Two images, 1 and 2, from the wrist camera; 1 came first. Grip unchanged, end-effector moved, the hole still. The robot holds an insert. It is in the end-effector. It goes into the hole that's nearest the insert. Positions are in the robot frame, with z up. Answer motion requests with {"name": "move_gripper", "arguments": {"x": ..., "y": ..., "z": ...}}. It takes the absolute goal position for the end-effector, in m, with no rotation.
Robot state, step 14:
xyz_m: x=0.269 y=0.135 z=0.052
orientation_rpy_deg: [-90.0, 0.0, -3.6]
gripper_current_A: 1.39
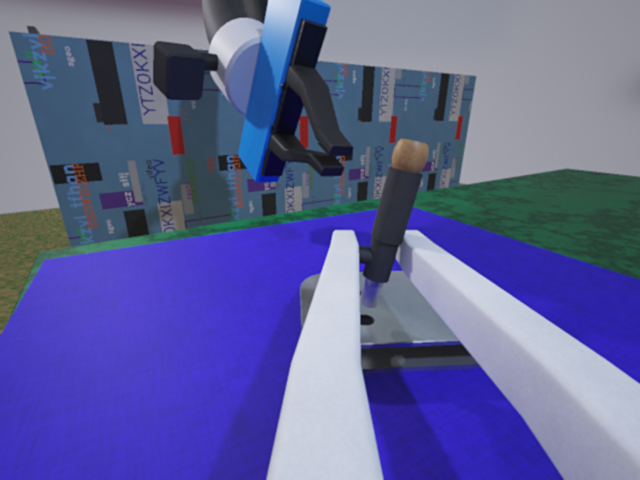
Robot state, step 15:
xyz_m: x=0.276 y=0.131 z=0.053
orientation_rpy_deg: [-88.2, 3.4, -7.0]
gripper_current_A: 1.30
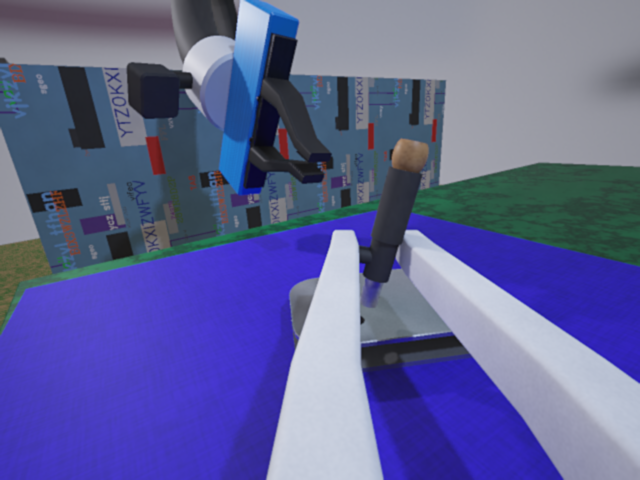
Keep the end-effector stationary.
{"name": "move_gripper", "arguments": {"x": 0.276, "y": 0.131, "z": 0.053}}
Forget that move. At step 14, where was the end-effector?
x=0.269 y=0.135 z=0.052
